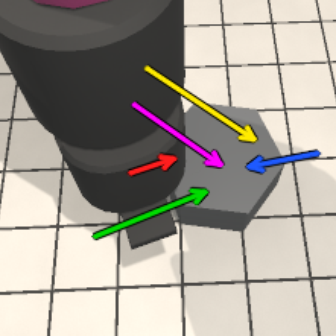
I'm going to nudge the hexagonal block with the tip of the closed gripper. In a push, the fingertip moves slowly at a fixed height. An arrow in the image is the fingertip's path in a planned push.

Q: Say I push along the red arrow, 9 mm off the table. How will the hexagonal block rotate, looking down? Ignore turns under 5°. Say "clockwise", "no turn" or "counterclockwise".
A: clockwise

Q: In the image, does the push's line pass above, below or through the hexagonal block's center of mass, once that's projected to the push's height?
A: Above it

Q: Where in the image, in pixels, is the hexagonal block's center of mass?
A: (218, 166)

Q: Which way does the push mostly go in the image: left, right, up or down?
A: right
